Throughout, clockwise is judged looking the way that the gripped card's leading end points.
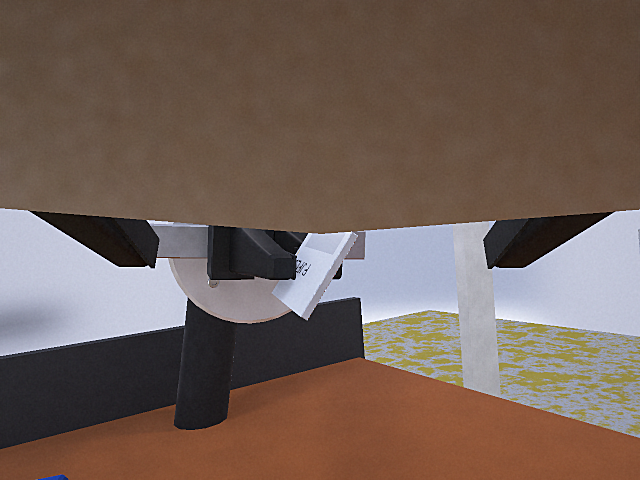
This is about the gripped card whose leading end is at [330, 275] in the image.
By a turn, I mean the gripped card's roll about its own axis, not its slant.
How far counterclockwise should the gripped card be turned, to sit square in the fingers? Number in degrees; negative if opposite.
-31
